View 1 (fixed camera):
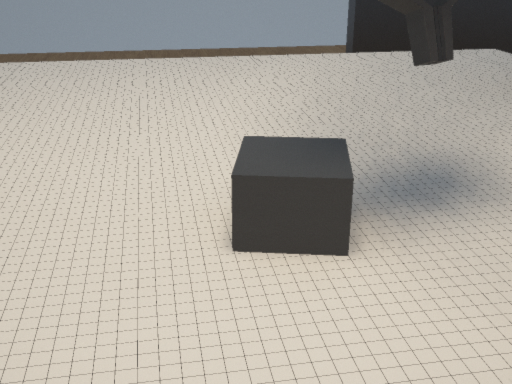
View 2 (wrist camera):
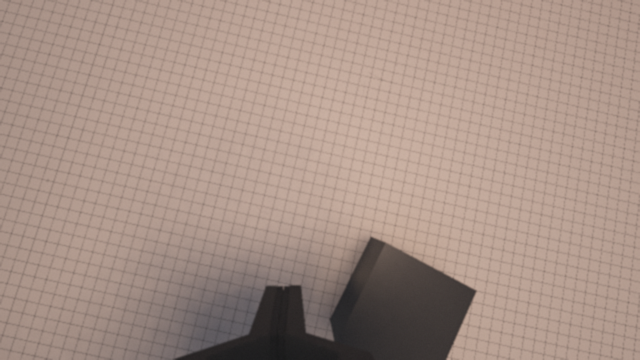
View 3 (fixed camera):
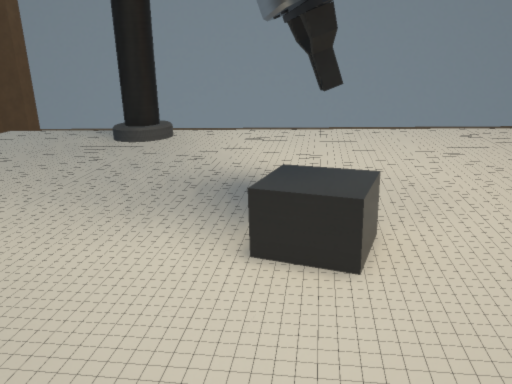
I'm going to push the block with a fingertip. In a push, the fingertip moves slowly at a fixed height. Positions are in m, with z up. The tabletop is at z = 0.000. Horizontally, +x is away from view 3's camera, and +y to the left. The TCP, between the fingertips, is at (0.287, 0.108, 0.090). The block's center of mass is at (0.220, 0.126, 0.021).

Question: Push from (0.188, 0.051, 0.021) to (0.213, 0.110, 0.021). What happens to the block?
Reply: It slides along with almost no turn.
